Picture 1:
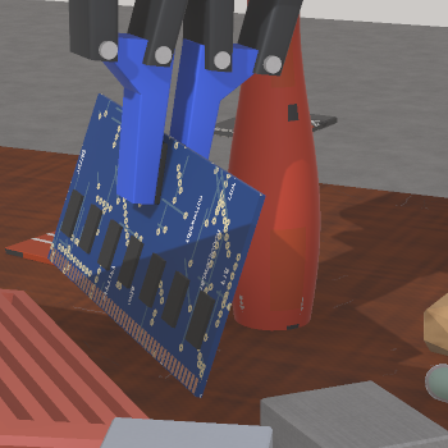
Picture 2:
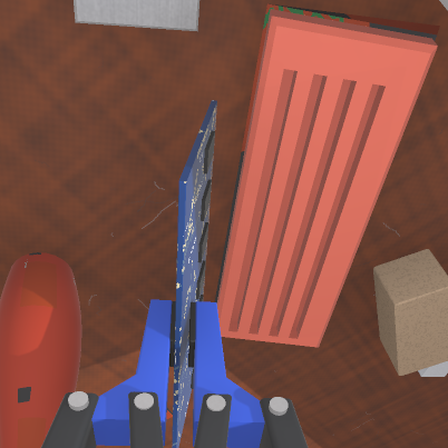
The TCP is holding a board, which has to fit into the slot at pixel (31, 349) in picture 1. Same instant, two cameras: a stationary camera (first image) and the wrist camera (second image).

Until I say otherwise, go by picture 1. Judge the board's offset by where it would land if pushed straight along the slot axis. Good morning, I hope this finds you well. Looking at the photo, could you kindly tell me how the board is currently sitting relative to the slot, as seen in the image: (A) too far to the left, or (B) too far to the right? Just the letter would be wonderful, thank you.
B

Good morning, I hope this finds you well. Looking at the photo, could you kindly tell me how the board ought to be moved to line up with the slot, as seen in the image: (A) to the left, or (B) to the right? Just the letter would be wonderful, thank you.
A

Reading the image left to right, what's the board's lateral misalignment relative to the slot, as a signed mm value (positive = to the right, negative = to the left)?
+20.2 mm

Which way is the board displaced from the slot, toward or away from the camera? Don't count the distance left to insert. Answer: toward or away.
away

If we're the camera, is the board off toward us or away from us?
away from us

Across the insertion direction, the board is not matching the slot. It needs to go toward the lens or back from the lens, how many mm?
Toward the lens, 16.9 mm.

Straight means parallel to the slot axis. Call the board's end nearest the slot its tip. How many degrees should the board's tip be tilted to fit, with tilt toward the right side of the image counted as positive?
7.0°
